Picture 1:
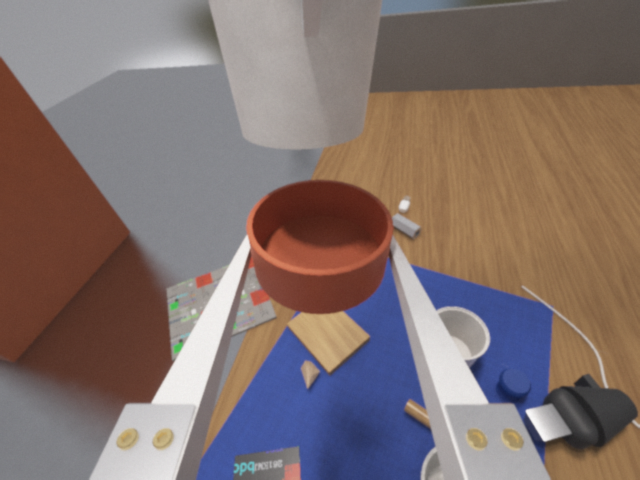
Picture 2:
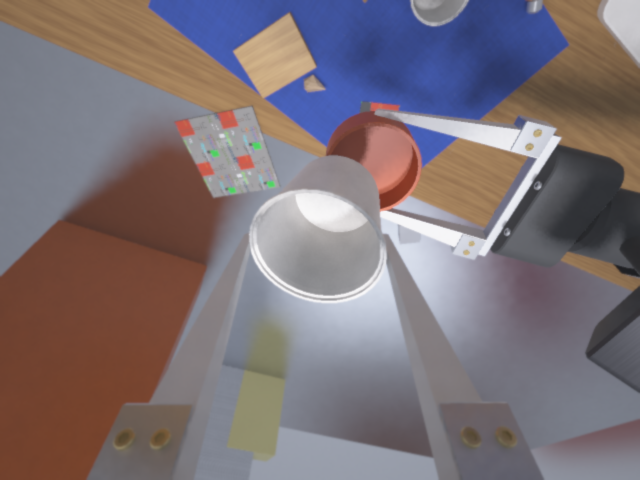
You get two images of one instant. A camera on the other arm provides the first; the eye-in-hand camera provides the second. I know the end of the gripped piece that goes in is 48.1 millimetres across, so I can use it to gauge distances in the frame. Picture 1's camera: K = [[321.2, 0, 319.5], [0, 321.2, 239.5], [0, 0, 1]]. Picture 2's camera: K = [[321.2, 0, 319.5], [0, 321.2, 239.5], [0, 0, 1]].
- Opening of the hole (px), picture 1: [320, 219]
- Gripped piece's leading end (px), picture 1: [303, 128]
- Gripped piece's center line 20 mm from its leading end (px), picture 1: [300, 73]
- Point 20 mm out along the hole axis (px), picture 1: [320, 177]
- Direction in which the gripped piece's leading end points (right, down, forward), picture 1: [0.02, 0.82, 0.58]
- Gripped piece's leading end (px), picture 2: [335, 196]
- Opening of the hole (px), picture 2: [372, 171]
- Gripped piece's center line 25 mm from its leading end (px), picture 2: [327, 220]
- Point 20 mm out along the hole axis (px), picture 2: [374, 186]
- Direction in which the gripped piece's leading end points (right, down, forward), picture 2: [0.21, -0.57, 0.79]
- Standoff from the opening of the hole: 30 mm
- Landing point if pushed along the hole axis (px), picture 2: [336, 174]
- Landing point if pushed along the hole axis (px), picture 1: [305, 189]
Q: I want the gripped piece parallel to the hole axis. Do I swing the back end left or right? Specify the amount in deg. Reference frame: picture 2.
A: 8° right
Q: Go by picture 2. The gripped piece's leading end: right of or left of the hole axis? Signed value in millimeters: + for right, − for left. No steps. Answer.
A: -22
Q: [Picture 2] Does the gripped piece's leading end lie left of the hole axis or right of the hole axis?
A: Left
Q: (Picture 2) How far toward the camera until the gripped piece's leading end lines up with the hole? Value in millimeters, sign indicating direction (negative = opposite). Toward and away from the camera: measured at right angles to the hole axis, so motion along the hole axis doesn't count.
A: 0
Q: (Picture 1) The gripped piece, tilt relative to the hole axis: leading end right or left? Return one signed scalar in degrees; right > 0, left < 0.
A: 1
